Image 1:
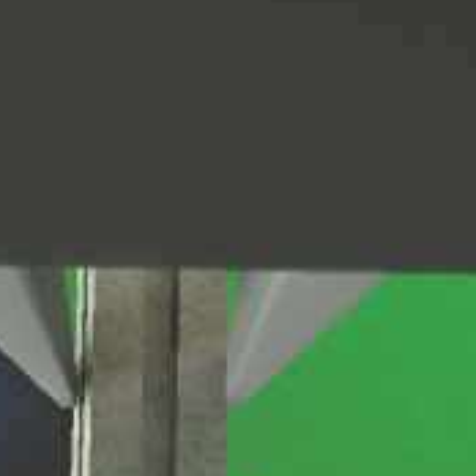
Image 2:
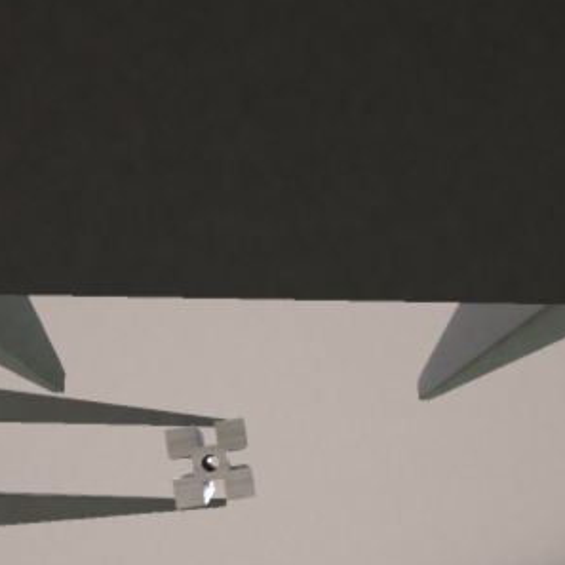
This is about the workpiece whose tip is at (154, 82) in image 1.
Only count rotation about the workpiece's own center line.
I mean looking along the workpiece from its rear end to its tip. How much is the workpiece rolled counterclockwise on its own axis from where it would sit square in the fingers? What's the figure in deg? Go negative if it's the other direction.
-11
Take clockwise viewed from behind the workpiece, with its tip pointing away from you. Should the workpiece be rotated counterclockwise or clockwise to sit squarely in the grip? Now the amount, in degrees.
11° counterclockwise
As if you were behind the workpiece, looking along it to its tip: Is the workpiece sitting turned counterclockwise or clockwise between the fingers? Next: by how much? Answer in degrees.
11° clockwise
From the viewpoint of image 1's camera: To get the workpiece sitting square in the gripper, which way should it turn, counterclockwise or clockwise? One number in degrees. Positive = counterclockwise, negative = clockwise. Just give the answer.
11
